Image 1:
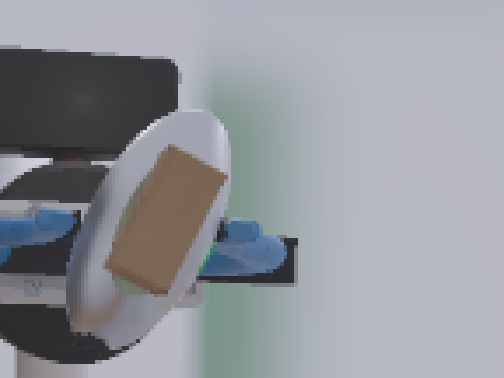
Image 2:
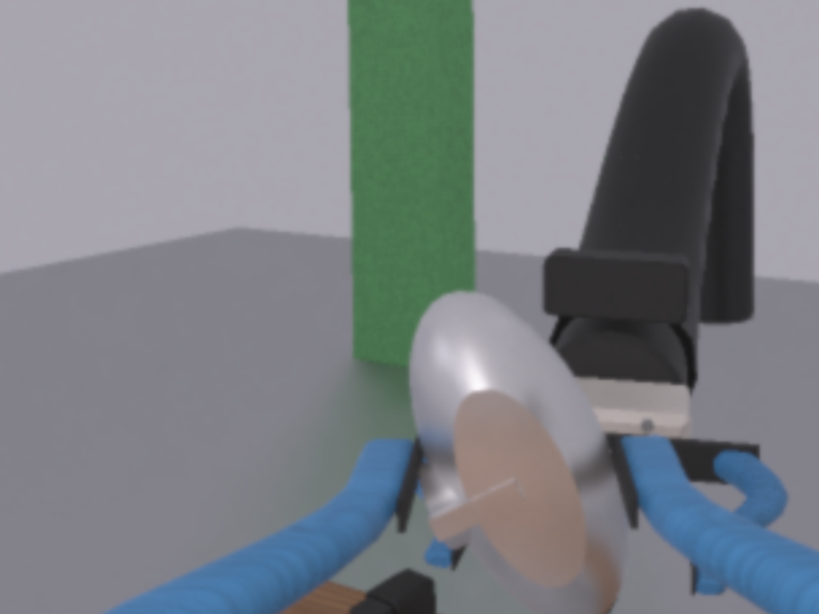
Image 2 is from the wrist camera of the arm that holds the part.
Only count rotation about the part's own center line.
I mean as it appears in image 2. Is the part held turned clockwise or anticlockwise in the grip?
anticlockwise
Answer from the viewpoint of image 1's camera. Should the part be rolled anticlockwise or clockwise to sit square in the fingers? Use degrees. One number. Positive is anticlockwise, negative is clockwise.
+25
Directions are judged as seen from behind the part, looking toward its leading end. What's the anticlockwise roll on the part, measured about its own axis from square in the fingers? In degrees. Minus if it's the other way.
+25
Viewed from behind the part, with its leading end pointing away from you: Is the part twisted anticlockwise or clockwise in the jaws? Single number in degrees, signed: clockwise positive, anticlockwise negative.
-25
